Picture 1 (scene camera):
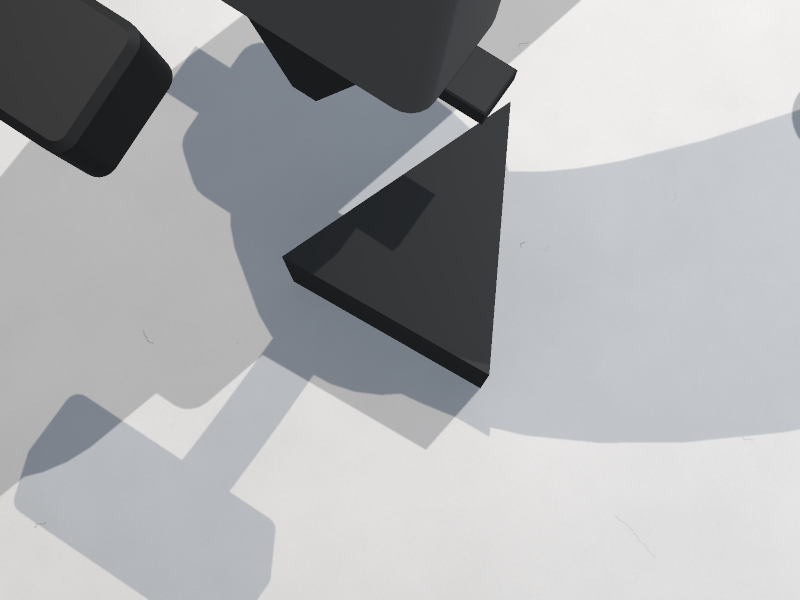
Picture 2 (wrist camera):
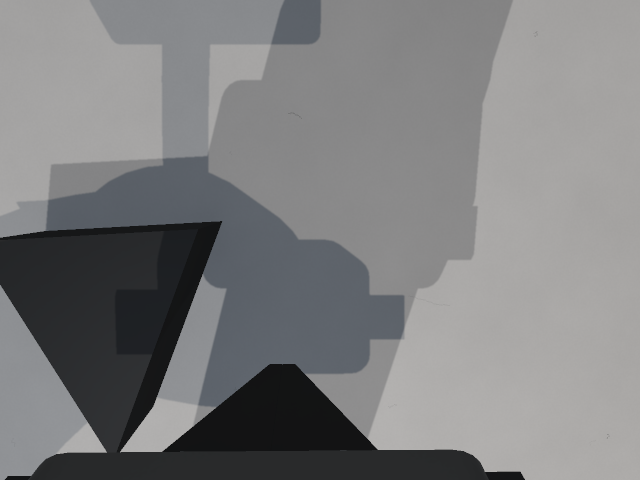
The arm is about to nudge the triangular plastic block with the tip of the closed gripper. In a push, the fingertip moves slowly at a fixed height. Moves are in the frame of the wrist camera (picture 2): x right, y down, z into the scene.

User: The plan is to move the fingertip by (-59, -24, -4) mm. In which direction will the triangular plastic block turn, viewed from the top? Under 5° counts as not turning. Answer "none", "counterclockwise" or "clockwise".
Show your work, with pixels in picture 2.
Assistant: The push goes from (282, 372) to (111, 307).
In picture 2, it goes mostly left.
The center of mass is at (120, 299). Projected to the push's height, it's at (109, 305).
The push's line passes through the center of mass.
Pushing left, through the center of mass, slides it with almost no turn.
Answer: none

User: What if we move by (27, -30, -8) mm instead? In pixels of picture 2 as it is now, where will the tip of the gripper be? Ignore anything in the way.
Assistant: (360, 291)

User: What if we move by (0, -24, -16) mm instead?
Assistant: (278, 312)
